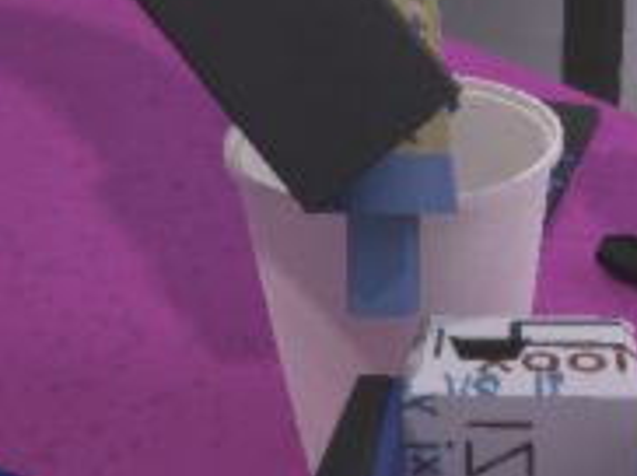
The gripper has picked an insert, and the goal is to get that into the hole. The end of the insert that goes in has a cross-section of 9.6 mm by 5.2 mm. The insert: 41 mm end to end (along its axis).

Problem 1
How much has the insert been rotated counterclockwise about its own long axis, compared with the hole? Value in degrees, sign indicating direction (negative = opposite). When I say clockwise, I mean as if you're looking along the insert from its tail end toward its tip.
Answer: 4.5
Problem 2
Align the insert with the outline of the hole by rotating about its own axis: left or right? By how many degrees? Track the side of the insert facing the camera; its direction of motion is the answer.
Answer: Left, 4.5 deg
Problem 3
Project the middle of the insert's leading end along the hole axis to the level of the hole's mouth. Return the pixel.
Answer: (383, 342)
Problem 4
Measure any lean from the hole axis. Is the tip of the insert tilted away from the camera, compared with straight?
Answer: No
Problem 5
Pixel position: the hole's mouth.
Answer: (488, 348)
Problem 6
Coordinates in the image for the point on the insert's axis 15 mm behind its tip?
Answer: (381, 198)
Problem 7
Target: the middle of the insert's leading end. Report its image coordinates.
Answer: (382, 314)
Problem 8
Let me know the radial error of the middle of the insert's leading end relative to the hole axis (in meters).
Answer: 0.0139 m
